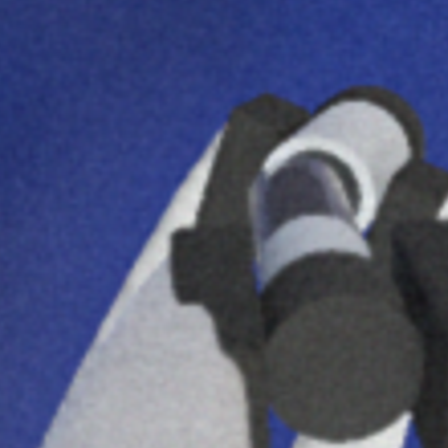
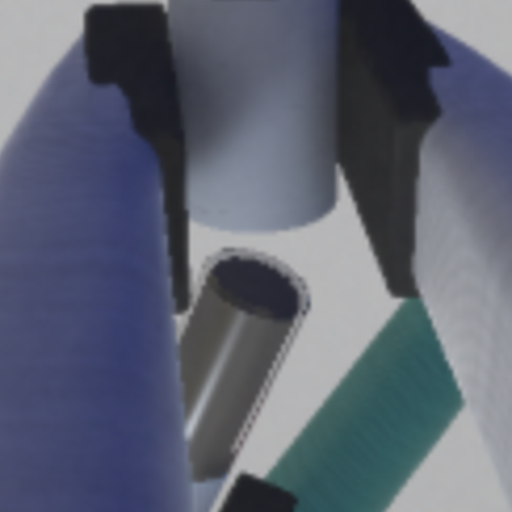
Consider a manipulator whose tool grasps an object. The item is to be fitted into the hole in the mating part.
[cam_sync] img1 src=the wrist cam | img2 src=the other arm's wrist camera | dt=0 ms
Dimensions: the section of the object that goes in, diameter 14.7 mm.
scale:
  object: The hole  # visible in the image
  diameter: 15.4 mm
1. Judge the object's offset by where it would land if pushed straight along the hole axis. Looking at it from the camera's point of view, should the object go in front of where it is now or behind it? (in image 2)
front
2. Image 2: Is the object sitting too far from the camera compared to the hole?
Yes
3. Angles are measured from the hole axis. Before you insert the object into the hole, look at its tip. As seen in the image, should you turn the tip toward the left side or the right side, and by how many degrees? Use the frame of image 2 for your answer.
The left side, 21 degrees
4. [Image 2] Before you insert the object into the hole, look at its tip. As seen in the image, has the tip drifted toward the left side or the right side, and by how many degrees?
The right side, 21 degrees
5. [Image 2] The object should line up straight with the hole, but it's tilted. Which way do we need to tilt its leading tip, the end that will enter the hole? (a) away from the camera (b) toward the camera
a
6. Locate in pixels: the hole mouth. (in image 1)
(316, 194)
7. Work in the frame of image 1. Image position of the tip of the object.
(296, 200)
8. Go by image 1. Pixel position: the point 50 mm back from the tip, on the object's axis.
(333, 332)
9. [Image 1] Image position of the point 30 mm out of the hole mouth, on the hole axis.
(257, 253)
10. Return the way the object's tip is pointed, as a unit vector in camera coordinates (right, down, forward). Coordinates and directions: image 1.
[-0.08, -0.34, 0.94]
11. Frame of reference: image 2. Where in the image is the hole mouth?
(256, 198)
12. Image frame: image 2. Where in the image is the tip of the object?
(260, 278)
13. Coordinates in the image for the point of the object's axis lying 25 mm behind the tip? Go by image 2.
(195, 420)
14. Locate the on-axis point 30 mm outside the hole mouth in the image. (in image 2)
(259, 404)
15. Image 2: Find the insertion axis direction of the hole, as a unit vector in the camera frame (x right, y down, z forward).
[-0.03, -0.96, -0.27]
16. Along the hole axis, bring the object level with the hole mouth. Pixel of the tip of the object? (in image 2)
(258, 189)
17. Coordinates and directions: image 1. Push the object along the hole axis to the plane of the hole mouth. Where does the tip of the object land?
(318, 179)
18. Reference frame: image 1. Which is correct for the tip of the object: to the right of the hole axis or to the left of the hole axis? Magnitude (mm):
Right, 0.4 mm
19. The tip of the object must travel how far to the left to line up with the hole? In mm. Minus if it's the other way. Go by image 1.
+0.4
